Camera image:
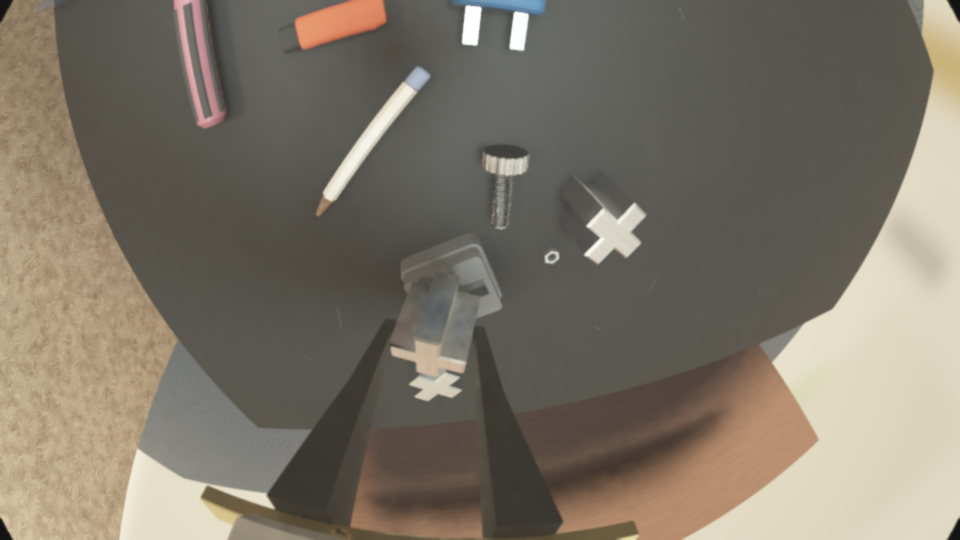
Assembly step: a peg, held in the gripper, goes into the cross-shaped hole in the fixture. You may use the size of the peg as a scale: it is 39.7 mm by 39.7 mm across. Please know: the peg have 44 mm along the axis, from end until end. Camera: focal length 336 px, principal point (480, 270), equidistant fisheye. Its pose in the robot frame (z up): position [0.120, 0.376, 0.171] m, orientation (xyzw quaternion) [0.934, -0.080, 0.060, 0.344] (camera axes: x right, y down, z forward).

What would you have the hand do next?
Tilt the peg's tail end 20° right and 7° towards the camera, pivoting on its leading end. Twist it 27° counterclockwise, as seen from its tail end. Move the peg 5.1 mm right and 12.3 mm away from the camera. Then slide it straight in.
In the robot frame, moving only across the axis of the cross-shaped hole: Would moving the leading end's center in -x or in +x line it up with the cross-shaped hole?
+x
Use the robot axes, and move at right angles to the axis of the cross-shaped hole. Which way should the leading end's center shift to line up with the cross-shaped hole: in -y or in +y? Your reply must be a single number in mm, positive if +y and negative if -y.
-12.6
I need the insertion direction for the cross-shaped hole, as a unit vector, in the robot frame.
[0.00, 0.00, -1.00]
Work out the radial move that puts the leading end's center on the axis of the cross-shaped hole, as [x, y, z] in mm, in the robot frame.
[4.3, -12.6, 0.0]
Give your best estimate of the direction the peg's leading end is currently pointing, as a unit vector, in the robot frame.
[0.35, 0.10, -0.93]
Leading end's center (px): (446, 293)
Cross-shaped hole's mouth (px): (455, 297)
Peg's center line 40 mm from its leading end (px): (428, 354)
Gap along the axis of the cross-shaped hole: 8.2 mm
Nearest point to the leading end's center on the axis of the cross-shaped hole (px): (456, 307)
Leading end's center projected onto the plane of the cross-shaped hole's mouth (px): (445, 284)
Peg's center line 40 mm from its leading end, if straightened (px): (454, 348)
